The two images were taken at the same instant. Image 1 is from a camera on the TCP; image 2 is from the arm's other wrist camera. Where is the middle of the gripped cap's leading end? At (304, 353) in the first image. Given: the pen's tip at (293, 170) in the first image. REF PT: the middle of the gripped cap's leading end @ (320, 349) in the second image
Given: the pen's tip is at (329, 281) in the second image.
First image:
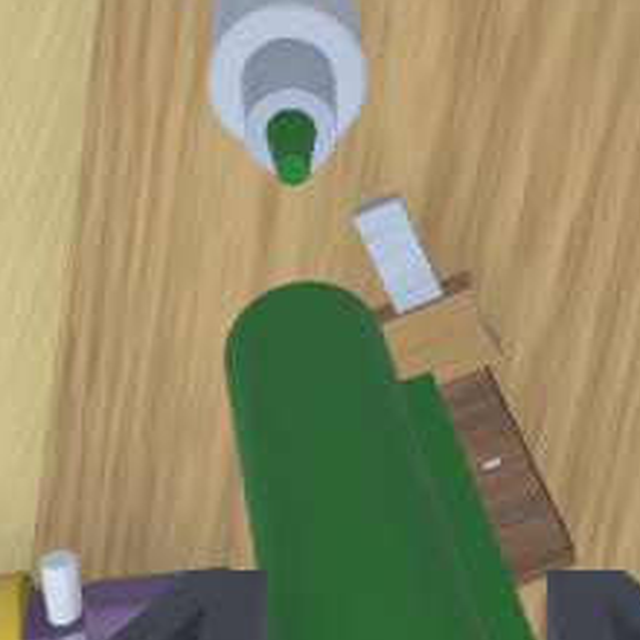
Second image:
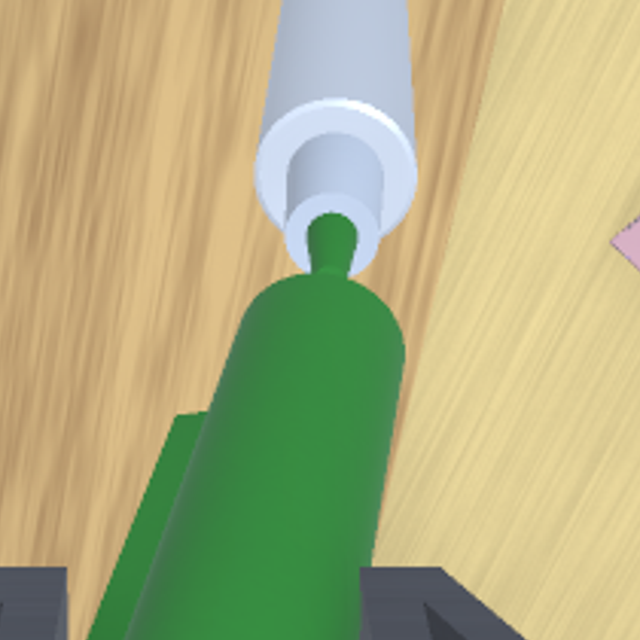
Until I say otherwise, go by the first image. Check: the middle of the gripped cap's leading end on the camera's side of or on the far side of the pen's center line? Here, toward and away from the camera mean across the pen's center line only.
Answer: far side
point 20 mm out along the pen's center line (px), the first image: (298, 259)
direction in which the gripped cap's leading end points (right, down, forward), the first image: [-0.16, -0.36, 0.92]
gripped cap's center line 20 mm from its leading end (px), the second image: (285, 480)
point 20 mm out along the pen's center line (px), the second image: (324, 384)
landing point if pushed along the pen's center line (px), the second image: (328, 221)
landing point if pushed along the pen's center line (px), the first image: (297, 229)
